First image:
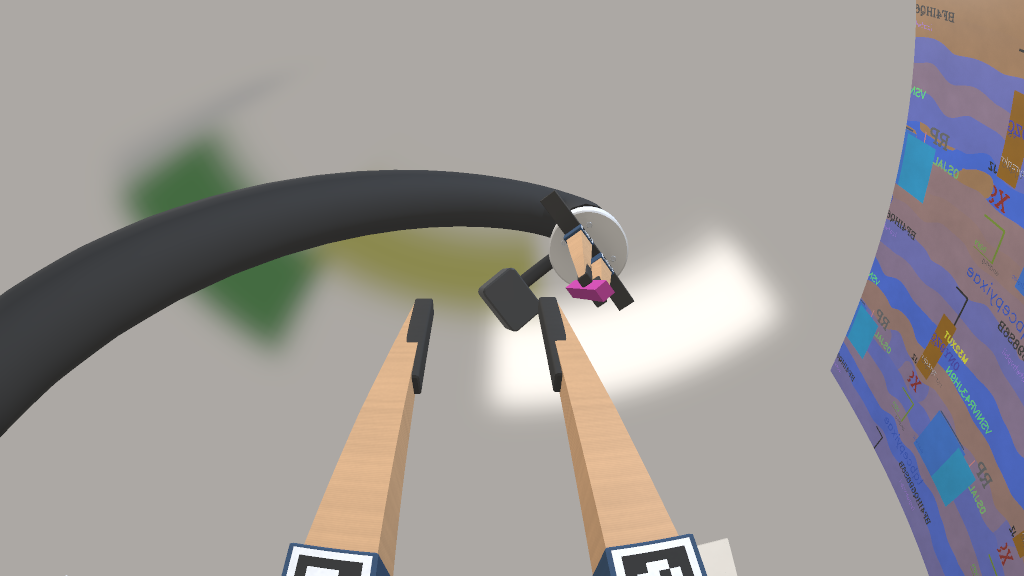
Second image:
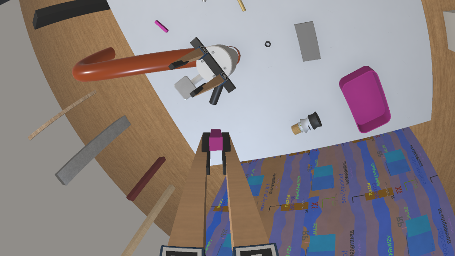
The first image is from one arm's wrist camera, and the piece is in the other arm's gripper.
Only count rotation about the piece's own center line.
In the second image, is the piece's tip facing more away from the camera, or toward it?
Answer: Away
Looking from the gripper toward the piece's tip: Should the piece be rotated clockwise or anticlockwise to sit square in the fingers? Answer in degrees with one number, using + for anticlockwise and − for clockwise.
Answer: 0
